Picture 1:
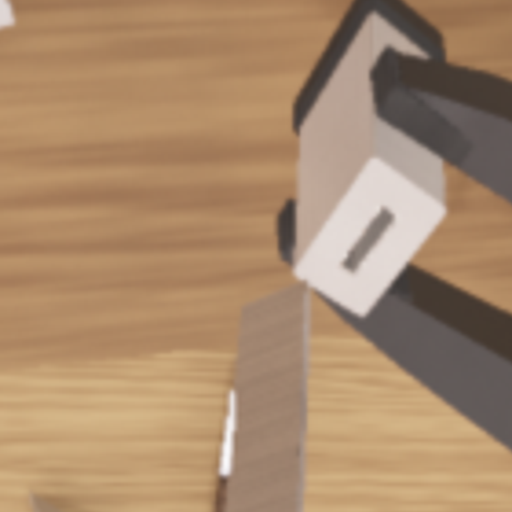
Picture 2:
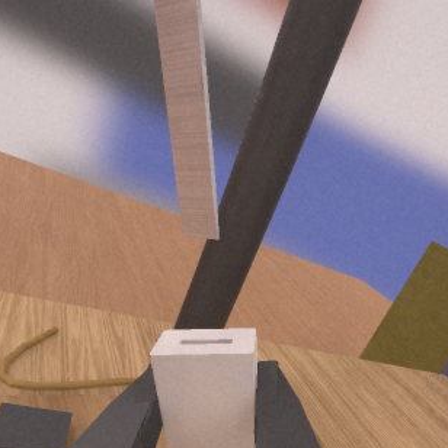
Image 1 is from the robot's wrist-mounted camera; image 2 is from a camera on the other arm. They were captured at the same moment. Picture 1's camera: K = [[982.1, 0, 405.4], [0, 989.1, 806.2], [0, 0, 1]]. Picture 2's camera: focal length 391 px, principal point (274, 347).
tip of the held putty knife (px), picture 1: (275, 294)
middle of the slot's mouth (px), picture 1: (367, 242)
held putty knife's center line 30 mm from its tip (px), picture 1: (267, 450)
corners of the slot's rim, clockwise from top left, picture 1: (382, 207), (397, 217), (353, 275), (339, 266)
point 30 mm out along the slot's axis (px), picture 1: (368, 377)
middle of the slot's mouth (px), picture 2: (205, 340)
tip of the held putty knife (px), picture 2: (200, 237)
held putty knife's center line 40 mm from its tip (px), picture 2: (181, 44)
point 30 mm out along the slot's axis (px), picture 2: (192, 213)
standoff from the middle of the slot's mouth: 22.0 mm
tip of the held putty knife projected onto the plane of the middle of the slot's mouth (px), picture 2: (209, 317)
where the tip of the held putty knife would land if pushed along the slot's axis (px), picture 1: (280, 195)

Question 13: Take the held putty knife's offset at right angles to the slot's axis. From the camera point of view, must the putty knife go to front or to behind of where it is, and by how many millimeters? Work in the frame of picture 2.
To front, 15.5 mm

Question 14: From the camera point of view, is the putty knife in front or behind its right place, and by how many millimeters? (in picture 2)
Behind, 15.5 mm

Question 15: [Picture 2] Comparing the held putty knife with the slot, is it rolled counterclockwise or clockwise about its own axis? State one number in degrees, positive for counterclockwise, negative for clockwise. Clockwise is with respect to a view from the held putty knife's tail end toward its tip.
-30

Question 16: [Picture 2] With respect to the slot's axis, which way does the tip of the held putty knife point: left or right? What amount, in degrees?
0°

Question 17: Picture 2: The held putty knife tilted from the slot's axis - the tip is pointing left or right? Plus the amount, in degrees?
0°

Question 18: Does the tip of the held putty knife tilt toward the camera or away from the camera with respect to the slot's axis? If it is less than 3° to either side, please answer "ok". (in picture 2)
ok

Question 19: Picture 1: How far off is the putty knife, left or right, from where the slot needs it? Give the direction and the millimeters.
14.1 mm left

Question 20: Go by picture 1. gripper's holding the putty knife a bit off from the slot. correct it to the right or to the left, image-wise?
to the right
